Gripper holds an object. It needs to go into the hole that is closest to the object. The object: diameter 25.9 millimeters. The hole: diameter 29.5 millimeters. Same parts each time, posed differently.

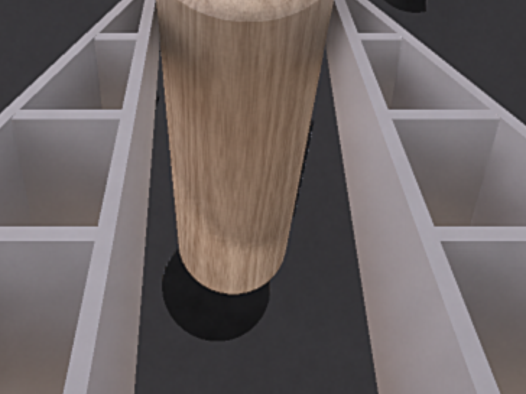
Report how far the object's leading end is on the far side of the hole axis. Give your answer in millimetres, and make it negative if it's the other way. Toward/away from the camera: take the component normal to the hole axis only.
1

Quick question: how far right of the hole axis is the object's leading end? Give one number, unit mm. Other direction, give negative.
2

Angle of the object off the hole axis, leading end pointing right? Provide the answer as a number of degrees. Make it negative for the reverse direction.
3.2

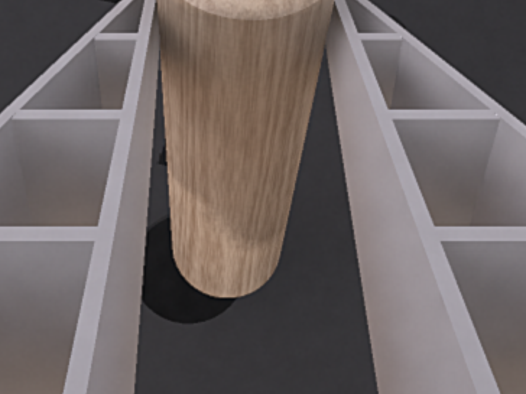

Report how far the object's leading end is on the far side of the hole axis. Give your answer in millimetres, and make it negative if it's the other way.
0

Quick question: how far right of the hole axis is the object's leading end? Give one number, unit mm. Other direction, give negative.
9

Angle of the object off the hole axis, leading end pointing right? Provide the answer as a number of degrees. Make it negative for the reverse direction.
-0.5
